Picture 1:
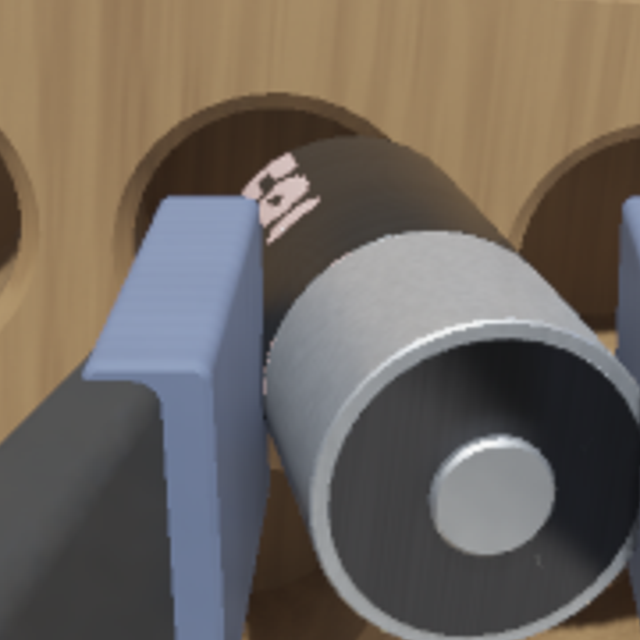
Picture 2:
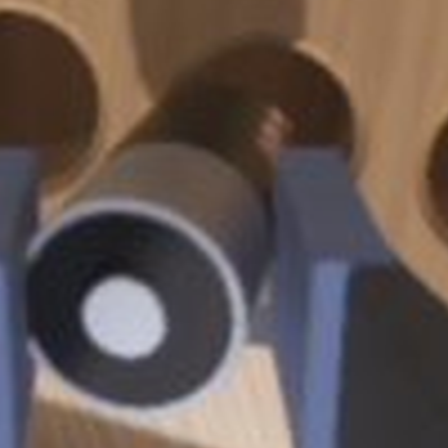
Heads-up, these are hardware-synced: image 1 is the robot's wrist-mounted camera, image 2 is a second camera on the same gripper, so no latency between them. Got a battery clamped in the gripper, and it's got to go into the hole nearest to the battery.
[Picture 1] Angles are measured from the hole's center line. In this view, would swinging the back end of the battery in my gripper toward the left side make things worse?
No
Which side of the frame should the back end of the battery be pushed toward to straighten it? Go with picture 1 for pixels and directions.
Left
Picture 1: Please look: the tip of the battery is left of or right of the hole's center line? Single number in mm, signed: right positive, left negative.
7
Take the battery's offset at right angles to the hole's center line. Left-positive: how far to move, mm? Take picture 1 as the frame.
7 mm
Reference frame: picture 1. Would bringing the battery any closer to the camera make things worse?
Yes
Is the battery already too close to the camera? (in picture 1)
Yes
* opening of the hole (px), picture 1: (275, 250)
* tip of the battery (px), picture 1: (348, 265)
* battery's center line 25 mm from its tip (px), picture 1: (408, 361)
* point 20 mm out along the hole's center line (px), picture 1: (283, 321)
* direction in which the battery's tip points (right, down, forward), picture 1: [-0.24, -0.35, 0.90]
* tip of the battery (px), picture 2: (214, 168)
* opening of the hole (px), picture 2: (262, 138)
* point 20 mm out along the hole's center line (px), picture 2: (258, 180)
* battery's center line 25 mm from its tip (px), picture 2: (177, 229)
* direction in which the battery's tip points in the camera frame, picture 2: [0.24, -0.36, 0.90]
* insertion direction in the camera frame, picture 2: [0.12, -0.37, 0.92]
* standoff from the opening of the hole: 10 mm
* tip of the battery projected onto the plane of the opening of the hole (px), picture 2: (218, 147)
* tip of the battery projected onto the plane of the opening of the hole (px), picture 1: (340, 232)
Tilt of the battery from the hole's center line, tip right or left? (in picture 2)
right
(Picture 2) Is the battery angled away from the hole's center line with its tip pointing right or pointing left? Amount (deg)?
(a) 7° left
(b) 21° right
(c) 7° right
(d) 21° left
c
